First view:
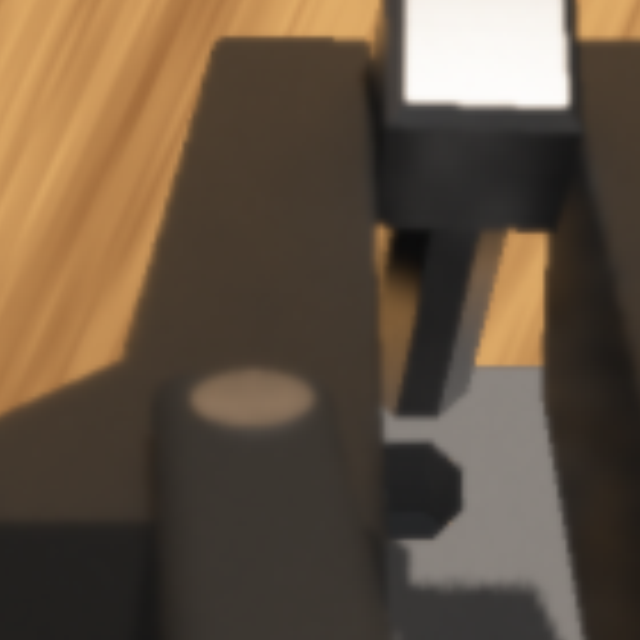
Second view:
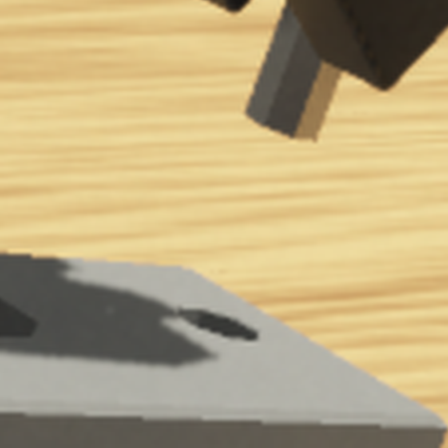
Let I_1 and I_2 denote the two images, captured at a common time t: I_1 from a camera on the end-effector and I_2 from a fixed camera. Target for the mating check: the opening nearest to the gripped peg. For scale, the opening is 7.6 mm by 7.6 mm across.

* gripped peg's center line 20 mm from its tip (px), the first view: [447, 215]
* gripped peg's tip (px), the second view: [280, 124]
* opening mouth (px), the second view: [217, 322]
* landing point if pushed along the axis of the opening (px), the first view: [408, 488]
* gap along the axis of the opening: 0.0184 m
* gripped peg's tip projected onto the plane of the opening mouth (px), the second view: [217, 322]
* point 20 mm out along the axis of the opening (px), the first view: [416, 362]
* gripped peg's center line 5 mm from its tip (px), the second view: [301, 70]
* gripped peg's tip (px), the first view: [415, 371]
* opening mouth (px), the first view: [408, 489]
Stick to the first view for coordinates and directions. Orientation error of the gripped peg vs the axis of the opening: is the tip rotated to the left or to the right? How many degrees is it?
4 degrees left
